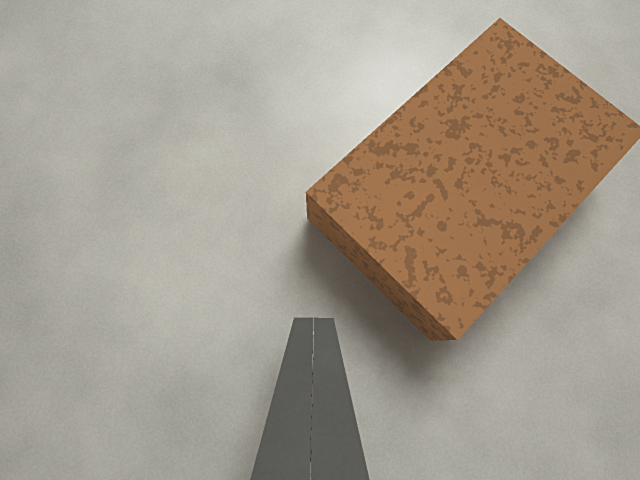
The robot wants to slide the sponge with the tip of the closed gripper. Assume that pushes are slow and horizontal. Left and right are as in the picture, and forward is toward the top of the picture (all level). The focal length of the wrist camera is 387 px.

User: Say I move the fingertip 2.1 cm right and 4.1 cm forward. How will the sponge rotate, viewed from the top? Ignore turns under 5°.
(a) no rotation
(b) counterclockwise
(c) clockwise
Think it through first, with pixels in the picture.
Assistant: The push goes from (313, 328) to (371, 212).
In the picture, it goes mostly up.
The center of mass is at (465, 177).
The push's line passes left of the center of mass.
Pushing up, left of the center of mass, turns it clockwise.
Answer: c
